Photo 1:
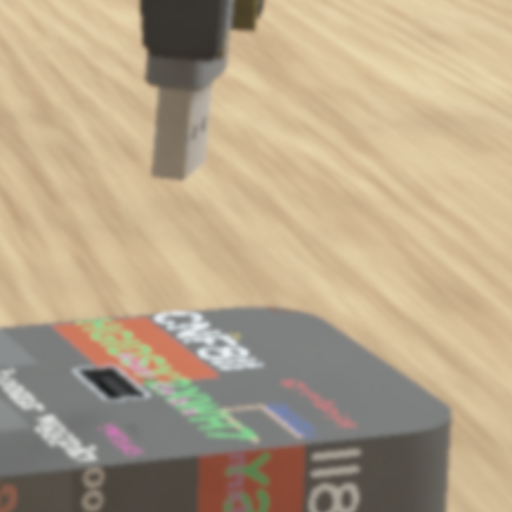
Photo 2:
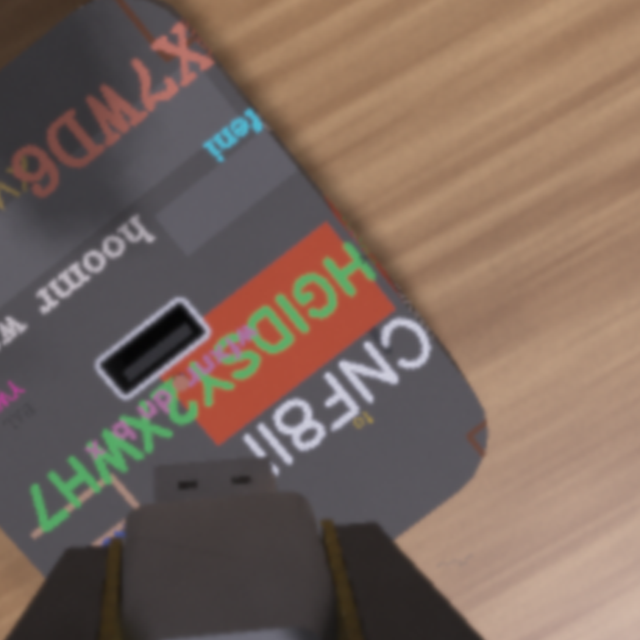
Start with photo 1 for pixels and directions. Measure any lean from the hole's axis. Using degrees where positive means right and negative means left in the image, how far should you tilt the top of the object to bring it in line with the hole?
-3°
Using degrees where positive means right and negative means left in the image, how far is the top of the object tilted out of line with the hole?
3°
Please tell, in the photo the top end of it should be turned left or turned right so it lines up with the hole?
left
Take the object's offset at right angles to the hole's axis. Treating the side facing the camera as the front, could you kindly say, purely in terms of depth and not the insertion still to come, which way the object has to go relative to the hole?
Toward the front
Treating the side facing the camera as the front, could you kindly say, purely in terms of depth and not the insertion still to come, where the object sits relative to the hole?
Behind it
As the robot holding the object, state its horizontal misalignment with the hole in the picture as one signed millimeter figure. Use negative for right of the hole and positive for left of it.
-7.8 mm
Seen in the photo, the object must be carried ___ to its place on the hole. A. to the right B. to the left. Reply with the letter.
B
